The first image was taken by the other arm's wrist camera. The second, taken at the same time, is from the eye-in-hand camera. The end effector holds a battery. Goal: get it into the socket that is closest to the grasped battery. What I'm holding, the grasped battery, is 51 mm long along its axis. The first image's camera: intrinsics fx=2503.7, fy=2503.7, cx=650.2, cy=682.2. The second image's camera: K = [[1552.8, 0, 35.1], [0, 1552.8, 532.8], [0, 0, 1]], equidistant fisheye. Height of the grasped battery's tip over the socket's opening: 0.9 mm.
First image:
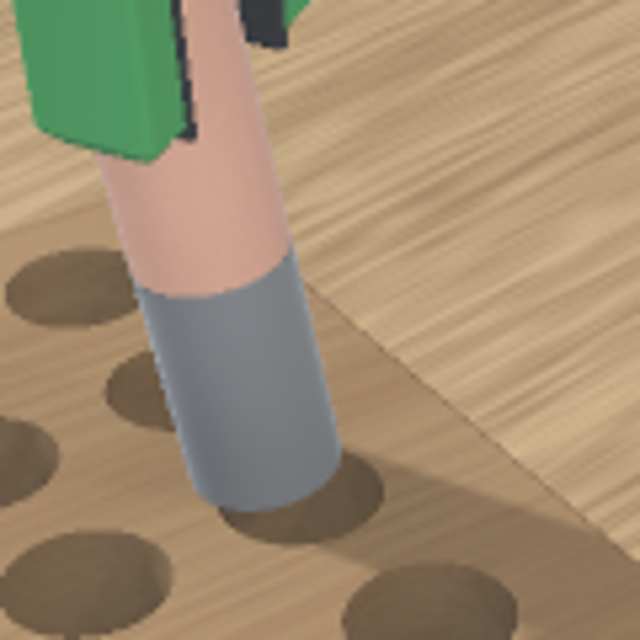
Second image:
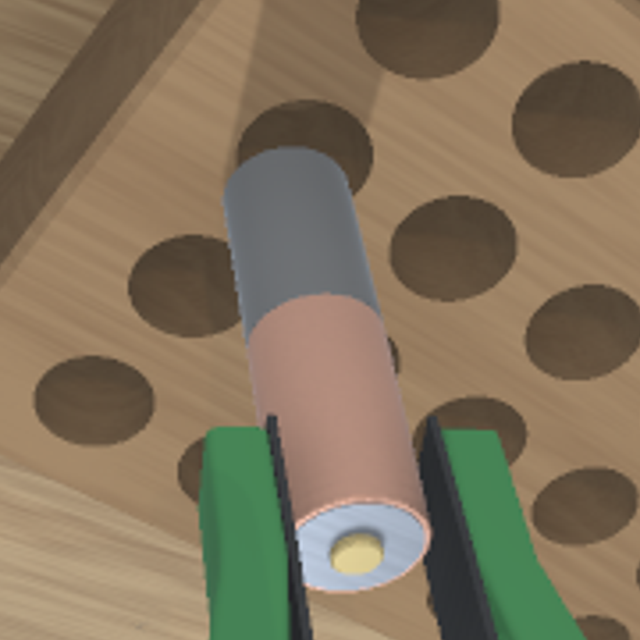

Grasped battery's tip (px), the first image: [267, 465]
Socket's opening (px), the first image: [300, 494]
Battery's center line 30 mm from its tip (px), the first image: [194, 189]
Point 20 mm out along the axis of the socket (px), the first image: [281, 311]
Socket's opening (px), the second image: [304, 158]
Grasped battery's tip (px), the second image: [285, 194]
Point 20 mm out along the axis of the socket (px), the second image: [320, 265]
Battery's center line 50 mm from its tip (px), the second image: [355, 548]
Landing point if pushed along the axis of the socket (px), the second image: [285, 190]
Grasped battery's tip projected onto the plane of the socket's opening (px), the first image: [268, 473]
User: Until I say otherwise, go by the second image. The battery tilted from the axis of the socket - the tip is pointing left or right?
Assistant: Left
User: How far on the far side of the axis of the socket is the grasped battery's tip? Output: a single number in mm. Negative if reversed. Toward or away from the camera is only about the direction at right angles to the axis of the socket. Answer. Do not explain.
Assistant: 4
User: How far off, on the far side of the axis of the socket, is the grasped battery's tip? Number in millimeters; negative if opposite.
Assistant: 4
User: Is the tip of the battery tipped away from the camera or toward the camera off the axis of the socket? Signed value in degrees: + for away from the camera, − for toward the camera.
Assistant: -6
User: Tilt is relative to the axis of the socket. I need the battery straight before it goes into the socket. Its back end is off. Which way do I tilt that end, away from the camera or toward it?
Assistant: Toward the camera.
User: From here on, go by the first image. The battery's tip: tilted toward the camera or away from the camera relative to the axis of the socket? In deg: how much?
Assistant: Away, 1°
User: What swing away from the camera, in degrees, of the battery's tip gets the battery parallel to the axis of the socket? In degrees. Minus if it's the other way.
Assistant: -1
